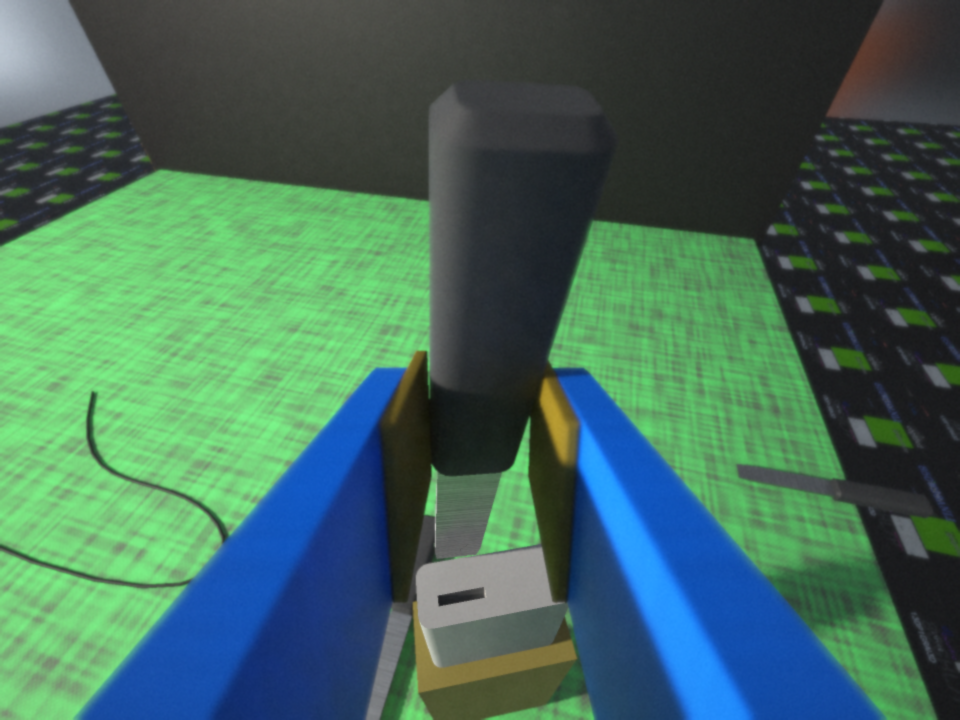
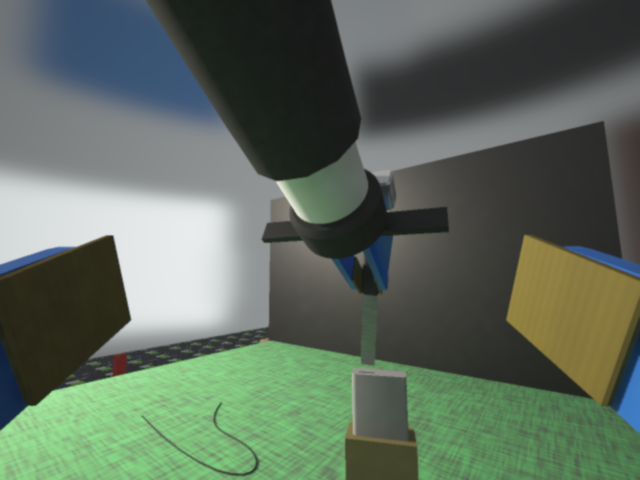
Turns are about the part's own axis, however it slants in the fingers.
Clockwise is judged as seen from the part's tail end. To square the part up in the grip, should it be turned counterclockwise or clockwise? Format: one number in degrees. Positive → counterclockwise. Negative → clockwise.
-7
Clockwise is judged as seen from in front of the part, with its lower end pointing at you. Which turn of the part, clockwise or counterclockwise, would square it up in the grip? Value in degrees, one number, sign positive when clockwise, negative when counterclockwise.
-7
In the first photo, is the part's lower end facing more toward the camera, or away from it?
Away
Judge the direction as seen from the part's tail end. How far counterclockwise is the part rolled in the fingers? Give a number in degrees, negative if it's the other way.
7
